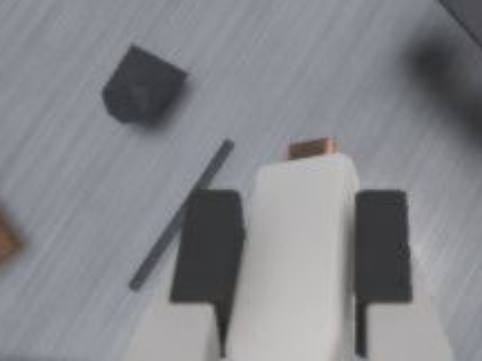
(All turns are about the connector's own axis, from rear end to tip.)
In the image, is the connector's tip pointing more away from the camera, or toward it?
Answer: Away
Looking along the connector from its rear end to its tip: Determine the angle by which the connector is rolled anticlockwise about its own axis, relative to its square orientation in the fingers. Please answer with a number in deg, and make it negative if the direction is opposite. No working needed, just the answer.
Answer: 15
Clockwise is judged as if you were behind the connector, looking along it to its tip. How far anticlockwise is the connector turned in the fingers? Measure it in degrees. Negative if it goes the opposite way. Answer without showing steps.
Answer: 15
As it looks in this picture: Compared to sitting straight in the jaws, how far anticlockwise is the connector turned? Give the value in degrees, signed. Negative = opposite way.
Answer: 15
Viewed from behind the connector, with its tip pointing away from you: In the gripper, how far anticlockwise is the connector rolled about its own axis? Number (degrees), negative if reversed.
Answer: 15
